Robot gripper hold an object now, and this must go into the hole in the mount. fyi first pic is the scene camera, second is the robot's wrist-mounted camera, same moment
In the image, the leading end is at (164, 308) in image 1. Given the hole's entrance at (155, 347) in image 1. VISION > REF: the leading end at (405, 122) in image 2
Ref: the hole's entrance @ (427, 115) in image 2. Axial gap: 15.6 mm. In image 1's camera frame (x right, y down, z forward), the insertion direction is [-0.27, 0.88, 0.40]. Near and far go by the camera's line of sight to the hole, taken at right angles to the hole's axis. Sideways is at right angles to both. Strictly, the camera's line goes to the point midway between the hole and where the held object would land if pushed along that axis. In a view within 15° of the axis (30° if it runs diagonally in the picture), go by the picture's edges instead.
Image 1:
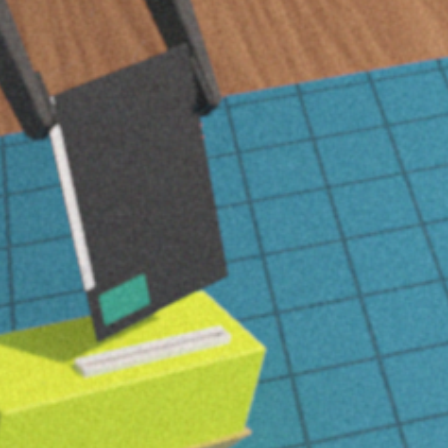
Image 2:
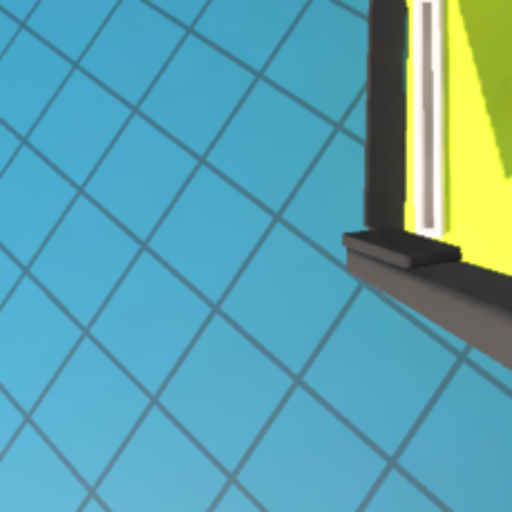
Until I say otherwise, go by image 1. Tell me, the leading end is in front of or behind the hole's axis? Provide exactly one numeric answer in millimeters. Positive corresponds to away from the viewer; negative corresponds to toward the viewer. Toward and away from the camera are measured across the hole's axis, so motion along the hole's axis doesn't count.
0.0
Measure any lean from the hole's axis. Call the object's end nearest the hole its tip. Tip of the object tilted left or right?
Right
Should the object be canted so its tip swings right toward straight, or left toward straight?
Left
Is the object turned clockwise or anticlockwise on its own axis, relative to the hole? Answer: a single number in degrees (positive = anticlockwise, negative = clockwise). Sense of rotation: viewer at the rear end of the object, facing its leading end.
2
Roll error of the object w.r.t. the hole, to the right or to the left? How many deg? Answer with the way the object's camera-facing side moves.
right, 2 degrees
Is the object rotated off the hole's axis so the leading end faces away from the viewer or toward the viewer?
toward
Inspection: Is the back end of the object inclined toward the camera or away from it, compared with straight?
The back end is inclined 2° away from the camera.
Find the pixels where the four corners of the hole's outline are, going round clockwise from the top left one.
(82, 361), (218, 329), (223, 333), (86, 365)
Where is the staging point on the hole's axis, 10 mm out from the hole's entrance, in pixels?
(161, 322)
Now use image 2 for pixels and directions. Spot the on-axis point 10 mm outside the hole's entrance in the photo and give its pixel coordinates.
(413, 119)
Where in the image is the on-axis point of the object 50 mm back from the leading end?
(388, 88)
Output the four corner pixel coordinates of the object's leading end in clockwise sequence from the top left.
(405, 15), (409, 15), (405, 235), (401, 235)
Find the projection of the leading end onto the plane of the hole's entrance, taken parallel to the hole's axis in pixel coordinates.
(427, 115)
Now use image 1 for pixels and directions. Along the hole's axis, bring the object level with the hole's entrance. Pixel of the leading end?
(155, 347)
